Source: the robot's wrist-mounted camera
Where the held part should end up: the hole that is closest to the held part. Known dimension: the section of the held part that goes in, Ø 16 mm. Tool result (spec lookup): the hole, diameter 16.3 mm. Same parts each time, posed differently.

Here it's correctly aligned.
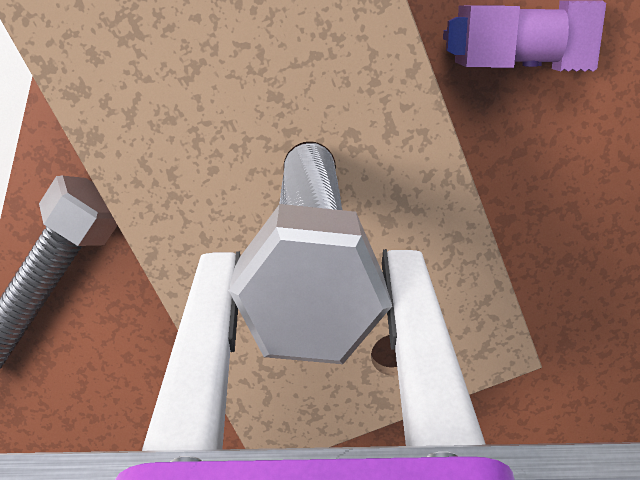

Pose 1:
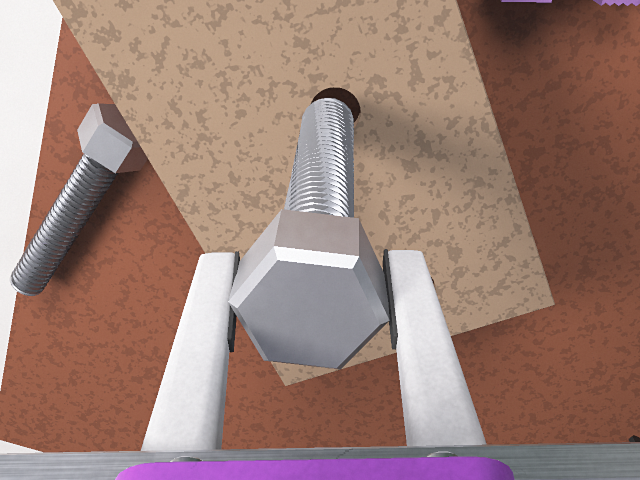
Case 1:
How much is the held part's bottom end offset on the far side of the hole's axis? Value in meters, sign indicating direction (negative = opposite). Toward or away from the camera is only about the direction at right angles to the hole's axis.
0.000
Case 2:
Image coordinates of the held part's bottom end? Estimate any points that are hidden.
x=327, y=122
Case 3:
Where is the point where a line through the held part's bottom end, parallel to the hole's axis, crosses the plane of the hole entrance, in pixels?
x=329, y=110
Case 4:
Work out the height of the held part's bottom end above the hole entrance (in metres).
0.010

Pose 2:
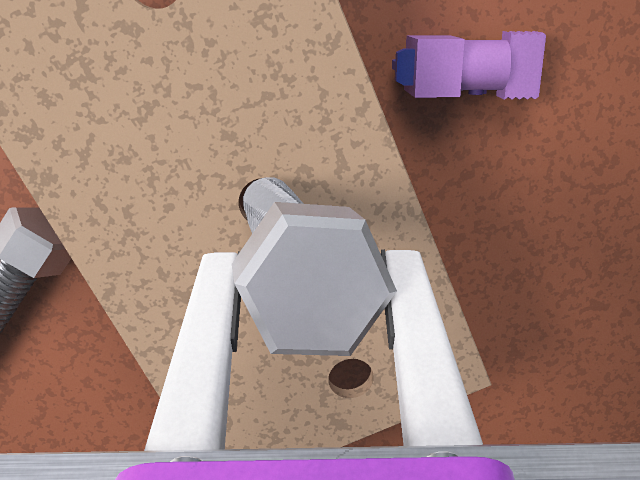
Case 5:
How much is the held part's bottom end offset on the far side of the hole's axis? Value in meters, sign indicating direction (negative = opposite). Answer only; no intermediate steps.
-0.001
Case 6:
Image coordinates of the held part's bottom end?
x=267, y=201
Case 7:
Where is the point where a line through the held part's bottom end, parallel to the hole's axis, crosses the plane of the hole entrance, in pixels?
x=267, y=198
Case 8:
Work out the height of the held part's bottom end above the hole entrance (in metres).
0.003

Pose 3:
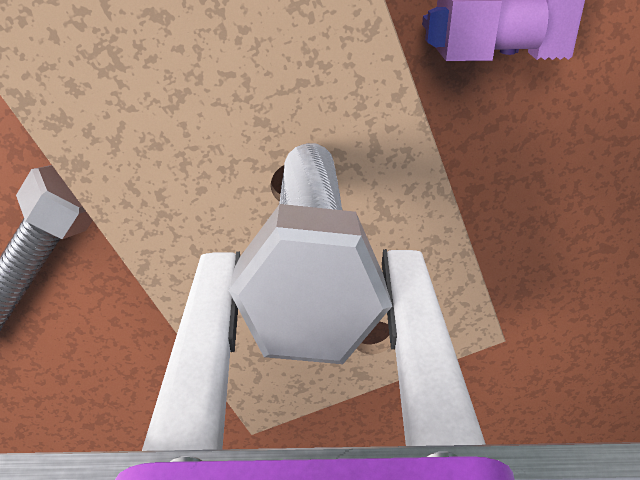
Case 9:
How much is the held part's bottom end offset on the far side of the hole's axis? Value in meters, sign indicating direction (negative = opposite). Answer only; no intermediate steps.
-0.006
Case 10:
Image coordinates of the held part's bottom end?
x=309, y=167
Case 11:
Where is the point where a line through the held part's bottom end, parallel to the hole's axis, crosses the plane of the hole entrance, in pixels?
x=309, y=164
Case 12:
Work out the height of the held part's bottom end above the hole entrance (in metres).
0.002

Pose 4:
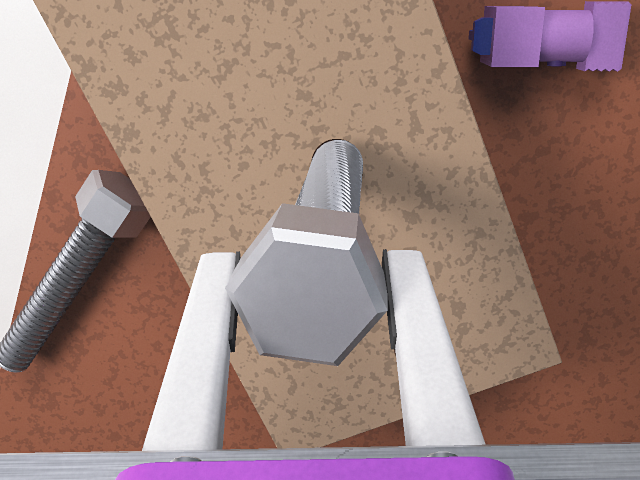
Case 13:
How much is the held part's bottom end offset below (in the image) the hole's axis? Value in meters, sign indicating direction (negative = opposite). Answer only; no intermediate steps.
-0.002
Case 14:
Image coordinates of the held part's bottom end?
x=338, y=164
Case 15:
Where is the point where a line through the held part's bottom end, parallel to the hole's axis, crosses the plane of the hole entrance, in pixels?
x=338, y=158
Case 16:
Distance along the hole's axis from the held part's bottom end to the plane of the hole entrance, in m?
Hard to tell from nearly end-on: roughly 0.001 to 0.024 m. A look from the side would help.

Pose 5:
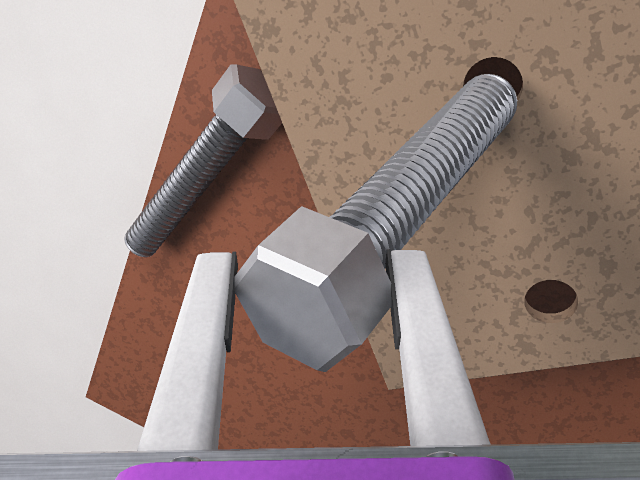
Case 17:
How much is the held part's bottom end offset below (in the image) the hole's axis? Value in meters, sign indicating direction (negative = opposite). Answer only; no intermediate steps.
+0.003
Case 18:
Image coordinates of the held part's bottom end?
x=490, y=99
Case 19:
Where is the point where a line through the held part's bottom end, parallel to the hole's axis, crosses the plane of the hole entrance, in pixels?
x=491, y=95
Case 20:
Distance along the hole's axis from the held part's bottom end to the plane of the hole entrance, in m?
Hard to tell from nearly end-on: roughly 0.000 to 0.020 m. A look from the side would help.

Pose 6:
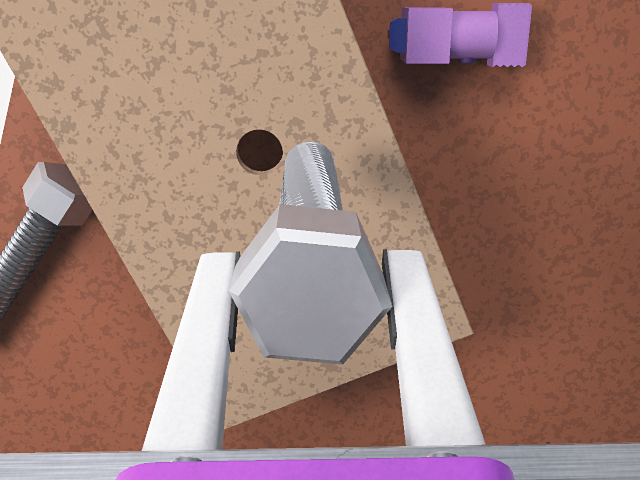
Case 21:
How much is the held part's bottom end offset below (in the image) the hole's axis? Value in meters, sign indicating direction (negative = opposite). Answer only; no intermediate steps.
-0.002
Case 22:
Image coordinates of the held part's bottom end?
x=309, y=165
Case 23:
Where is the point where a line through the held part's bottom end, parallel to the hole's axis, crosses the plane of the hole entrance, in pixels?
x=309, y=146
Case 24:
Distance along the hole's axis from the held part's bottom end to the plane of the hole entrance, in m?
Hard to tell from nearly end-on: roughly 0.021 to 0.045 m. A look from the side would help.
